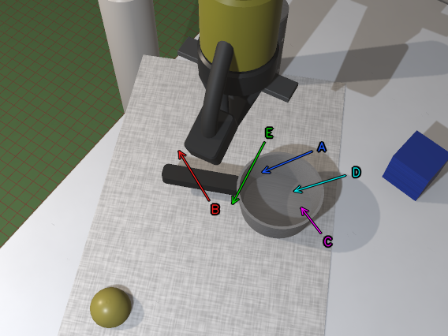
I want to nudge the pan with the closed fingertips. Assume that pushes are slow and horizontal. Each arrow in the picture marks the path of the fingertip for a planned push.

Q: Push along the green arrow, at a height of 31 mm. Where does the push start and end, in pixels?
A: From (264, 142) to (232, 203)

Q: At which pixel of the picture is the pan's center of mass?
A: (271, 197)

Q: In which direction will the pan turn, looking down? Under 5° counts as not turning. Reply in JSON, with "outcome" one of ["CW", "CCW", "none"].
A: {"outcome": "CCW"}
